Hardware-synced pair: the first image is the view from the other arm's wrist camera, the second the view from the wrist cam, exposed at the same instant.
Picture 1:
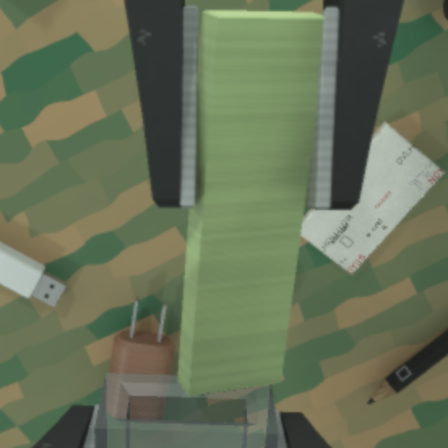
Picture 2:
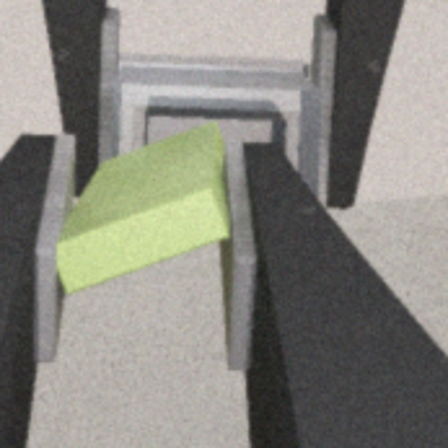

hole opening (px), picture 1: (187, 401)
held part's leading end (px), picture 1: (229, 383)
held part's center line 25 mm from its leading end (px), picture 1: (242, 251)
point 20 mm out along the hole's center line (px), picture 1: (190, 300)
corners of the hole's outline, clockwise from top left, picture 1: (129, 387), (246, 390), (248, 417), (125, 413)
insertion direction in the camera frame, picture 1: [-0.02, 0.88, 0.47]
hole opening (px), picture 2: (215, 150)
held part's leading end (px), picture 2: (165, 157)
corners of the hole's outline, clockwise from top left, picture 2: (144, 117), (287, 123), (285, 182), (142, 177)
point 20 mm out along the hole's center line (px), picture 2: (219, 170)
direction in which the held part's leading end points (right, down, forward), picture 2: [0.08, -0.06, 1.00]
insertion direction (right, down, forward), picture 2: [0.05, -0.06, 1.00]
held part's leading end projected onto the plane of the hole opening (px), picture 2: (165, 154)
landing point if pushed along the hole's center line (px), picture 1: (228, 400)
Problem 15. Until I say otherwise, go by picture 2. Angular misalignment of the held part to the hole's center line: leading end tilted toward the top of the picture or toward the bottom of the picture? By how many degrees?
0 degrees
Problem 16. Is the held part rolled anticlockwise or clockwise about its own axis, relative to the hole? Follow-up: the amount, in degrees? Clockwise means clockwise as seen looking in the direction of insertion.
anticlockwise, 23 degrees
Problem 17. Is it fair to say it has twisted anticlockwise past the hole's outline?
Yes
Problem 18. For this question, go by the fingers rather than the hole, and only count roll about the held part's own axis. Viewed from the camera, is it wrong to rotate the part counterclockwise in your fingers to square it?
Yes
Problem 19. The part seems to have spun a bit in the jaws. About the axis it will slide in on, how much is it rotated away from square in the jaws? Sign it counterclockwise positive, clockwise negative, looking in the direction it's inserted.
23°
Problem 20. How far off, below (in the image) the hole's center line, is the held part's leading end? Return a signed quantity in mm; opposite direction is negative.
0.7
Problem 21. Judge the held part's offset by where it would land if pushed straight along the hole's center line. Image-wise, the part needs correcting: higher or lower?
Higher
